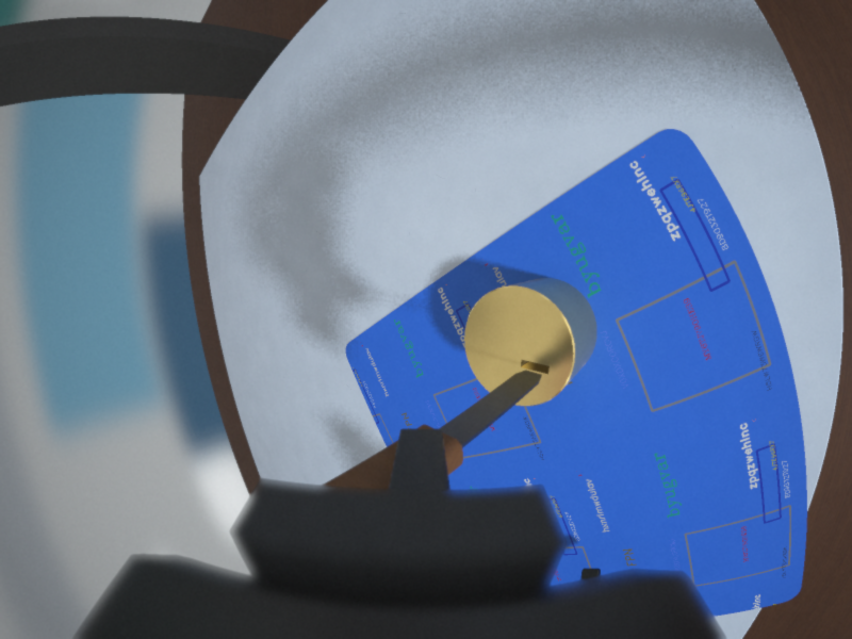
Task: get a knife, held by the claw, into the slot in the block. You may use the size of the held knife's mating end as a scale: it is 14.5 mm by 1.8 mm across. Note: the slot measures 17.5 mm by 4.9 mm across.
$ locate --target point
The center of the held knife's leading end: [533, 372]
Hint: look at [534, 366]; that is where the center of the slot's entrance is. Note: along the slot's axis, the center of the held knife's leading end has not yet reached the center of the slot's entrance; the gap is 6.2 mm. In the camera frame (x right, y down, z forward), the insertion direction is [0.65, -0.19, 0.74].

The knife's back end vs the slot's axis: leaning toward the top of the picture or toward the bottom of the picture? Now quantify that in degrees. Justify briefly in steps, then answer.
Leading end at [533, 372]
50 mm back along its center line: [480, 415]
If it were straight, that would be at [486, 408]
The difference has a component of 8.7 px toward the bottom of the picture
At about 1.98 px/mm, that's 8.7 / 1.98 = 4.4 mm
Its back end leans asin(4.4 / 50) = 5° that way, so its leading end points toward the top of the picture
Final answer: 5° down
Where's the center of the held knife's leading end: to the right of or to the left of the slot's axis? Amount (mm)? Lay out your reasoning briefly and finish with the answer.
Leading end at [533, 372], slot at [534, 366]
Gap along the axis ≈ 6.2 mm
Pushed straight in, it lands at [538, 369]
Its miss has a component of 3.7 px right
Scale that way ≈ 1.65 px/mm
Offset = 3.7 / 1.65 = 2.2 mm
Final answer: 2.2 mm right
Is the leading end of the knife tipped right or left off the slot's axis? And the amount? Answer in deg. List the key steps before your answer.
Leading end at [533, 372]
50 mm back along its center line: [480, 415]
If it were straight, that would be at [486, 408]
The difference has a component of 5.9 px left
At about 2.05 px/mm, that's 5.9 / 2.05 = 2.9 mm
Its back end leans asin(2.9 / 50) = 3° that way, so its leading end points right
Final answer: 3° right
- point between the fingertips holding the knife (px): [421, 457]
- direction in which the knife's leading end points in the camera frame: [0.69, -0.26, 0.67]
